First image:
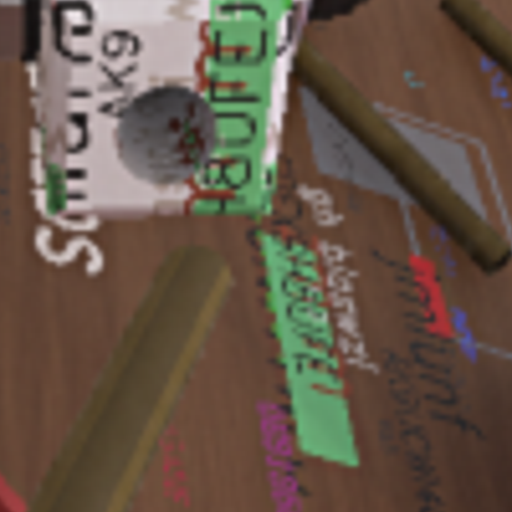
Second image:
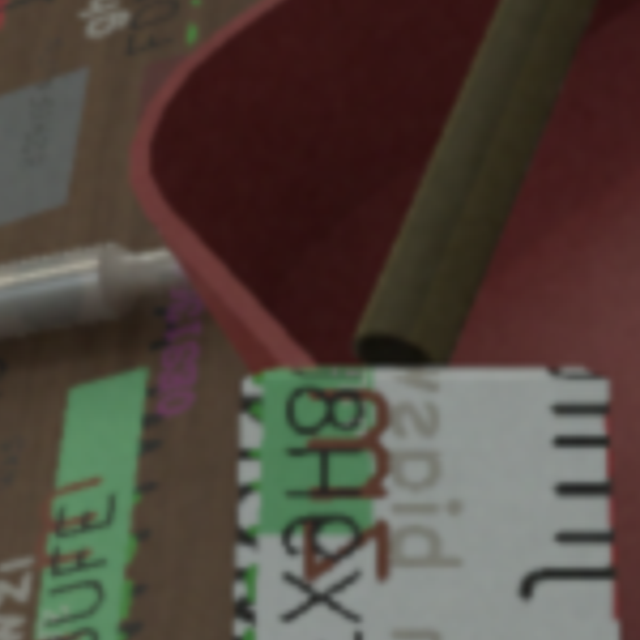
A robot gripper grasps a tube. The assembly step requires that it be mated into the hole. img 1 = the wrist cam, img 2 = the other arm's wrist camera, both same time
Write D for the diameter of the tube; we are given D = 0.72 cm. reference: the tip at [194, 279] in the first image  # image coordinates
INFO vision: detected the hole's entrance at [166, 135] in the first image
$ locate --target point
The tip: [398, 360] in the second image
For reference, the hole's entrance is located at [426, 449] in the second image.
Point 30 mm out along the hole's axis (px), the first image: [206, 276]
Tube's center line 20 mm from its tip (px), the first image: [142, 383]
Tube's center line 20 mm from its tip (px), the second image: [486, 151]
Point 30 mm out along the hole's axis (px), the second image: [424, 90]
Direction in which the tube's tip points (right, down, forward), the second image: [-0.35, 0.83, -0.44]
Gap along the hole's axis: 12.3 mm
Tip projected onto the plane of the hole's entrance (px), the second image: [398, 510]
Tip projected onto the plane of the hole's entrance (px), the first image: [179, 223]
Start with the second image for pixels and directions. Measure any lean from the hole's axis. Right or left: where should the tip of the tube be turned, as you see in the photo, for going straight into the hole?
right
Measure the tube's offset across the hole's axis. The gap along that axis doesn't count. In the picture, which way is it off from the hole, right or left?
left
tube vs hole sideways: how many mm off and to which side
2.0 mm, left
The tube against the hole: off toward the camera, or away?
away
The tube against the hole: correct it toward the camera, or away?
toward the camera
